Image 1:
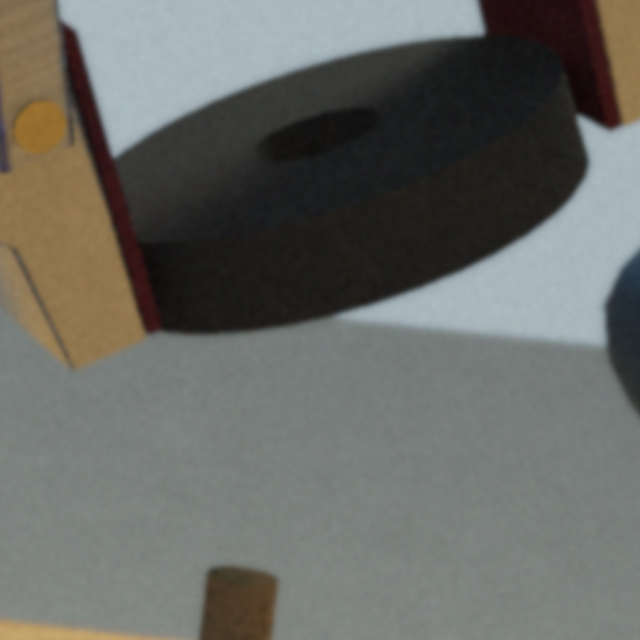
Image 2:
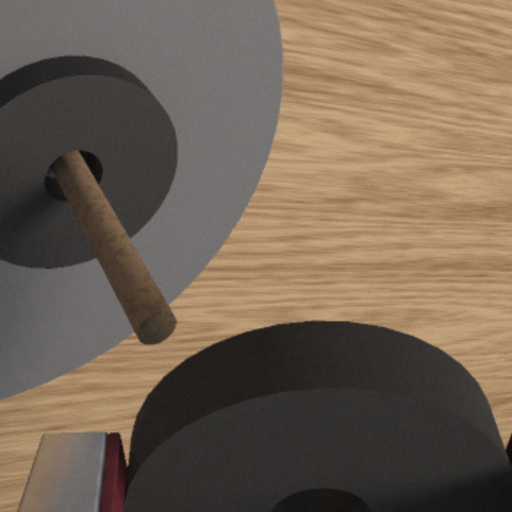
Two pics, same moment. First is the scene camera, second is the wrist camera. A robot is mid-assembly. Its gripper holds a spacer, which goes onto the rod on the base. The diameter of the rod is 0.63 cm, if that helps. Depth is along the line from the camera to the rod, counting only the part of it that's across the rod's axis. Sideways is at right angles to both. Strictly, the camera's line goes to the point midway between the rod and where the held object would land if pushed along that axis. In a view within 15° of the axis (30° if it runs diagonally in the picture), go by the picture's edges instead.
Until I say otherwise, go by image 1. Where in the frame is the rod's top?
(242, 575)

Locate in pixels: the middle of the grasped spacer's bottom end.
(344, 227)

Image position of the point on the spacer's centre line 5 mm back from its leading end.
(328, 176)

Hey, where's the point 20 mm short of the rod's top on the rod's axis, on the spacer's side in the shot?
(267, 354)

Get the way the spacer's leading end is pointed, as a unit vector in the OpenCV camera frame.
[0.35, 0.89, 0.28]

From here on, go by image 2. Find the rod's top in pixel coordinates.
(157, 328)

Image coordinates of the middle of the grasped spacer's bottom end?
(311, 447)

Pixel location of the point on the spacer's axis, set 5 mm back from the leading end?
(315, 486)

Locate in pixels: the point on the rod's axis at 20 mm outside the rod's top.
(213, 432)

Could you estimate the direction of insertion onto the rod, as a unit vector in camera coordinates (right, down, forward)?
[-0.44, -0.43, 0.79]

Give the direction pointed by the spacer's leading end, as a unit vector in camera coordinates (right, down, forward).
[-0.02, -0.49, 0.87]

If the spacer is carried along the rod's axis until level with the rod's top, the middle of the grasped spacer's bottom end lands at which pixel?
(205, 286)

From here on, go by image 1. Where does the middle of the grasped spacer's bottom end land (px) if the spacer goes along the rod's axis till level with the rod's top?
(305, 562)

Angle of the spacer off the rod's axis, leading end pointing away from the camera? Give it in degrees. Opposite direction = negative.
11.8

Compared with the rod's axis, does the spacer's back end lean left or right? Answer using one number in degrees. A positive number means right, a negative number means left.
-22.6

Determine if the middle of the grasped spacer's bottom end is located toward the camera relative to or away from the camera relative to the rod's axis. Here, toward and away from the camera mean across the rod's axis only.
Away

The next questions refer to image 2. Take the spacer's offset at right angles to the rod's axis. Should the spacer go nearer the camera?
No
